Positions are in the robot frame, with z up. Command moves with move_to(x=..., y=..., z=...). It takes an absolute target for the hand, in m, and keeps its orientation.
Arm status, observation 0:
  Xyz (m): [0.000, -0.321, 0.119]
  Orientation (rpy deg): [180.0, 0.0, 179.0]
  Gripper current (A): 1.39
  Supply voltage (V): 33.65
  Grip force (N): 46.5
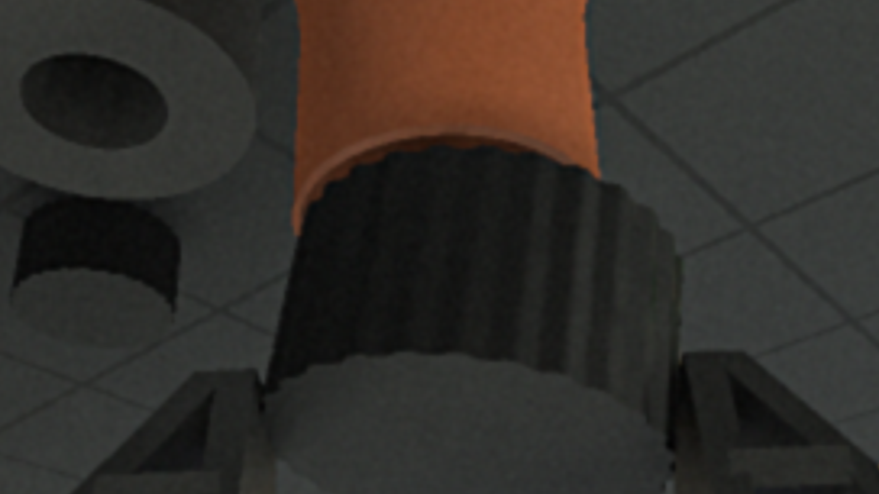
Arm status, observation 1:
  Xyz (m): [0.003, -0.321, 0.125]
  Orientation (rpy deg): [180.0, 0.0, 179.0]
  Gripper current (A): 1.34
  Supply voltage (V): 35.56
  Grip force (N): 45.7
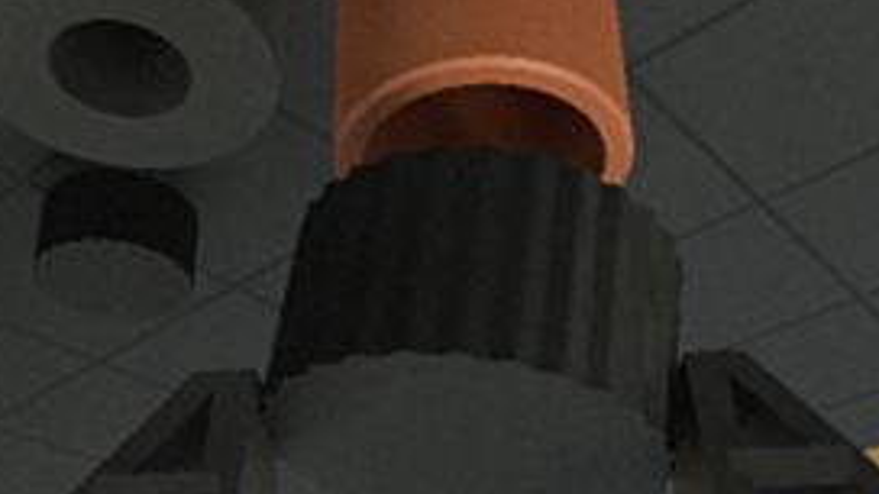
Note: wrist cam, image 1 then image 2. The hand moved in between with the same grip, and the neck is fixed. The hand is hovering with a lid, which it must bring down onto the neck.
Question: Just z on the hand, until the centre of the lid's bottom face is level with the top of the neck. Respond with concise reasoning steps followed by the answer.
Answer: Now at [0.003, -0.321, 0.125]
Move by [0.000, 0.000, -0.009]
x: 0.003 + 0.000 = 0.003
y: -0.321 + 0.000 = -0.321
z: 0.125 - 0.009 = 0.116
Final answer: move_to(x=0.003, y=-0.321, z=0.116)
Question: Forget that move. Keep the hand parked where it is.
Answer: move_to(x=0.003, y=-0.321, z=0.125)
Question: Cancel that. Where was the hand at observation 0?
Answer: [0.000, -0.321, 0.119]
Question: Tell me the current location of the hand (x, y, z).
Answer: [0.003, -0.321, 0.125]
